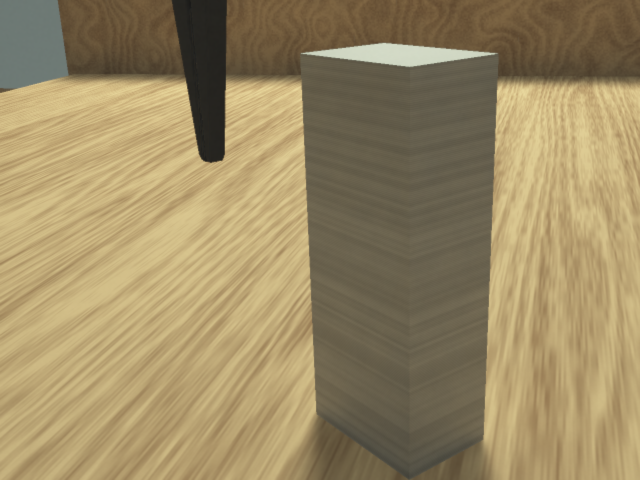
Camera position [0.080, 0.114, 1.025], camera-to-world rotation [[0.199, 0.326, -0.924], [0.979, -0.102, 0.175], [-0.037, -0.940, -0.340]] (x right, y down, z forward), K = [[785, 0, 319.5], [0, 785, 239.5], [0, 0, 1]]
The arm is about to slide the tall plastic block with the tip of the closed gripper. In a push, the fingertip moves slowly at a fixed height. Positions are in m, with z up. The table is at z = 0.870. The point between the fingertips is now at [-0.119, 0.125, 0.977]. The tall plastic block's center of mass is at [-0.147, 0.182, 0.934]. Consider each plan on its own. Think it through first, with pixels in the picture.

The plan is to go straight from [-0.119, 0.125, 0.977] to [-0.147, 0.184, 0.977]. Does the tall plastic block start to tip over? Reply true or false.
Center of mass: [396, 256]
Path: [212, 160] to [400, 122]
The push is 0.107 m up, and the edge of the base is 0.017 m past the center of mass.
Tipping takes table friction over about 0.2, and most tables have more.
Answer: true

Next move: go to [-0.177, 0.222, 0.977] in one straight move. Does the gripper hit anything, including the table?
Path of the gripper's tip: [212, 160] to [482, 97]
Height above the table: 0.107 m to 0.107 m
After 0.045 m, a finger hits the tall plastic block at [345, 58].
Answer: Yes

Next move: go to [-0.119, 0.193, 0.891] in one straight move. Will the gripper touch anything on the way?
Path of the gripper's tip: [212, 160] to [458, 413]
Height above the table: 0.107 m to 0.021 m
After 0.076 m, a finger hits the tall plastic block at [408, 66].
Answer: Yes.
